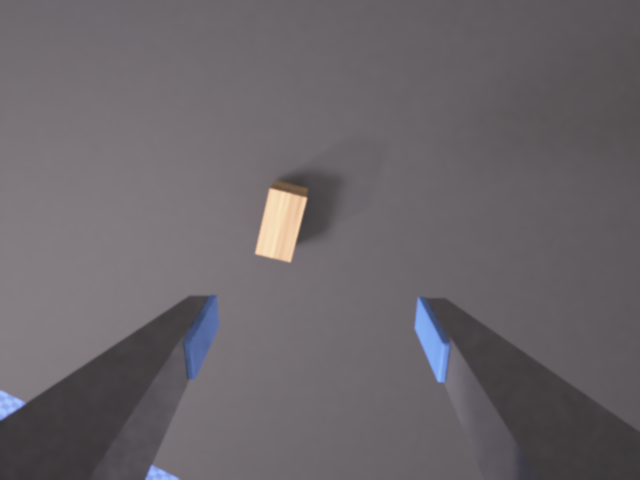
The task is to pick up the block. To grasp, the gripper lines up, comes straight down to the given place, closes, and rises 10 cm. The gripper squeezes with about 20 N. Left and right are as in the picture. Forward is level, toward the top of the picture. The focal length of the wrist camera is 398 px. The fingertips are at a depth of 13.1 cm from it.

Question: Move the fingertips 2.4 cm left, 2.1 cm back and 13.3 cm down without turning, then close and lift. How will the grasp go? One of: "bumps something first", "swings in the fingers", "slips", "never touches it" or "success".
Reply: success

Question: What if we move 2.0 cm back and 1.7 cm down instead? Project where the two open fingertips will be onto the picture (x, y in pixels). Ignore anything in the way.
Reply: (233, 336) and (402, 338)

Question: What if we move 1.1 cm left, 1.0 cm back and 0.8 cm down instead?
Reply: (194, 324) and (376, 326)
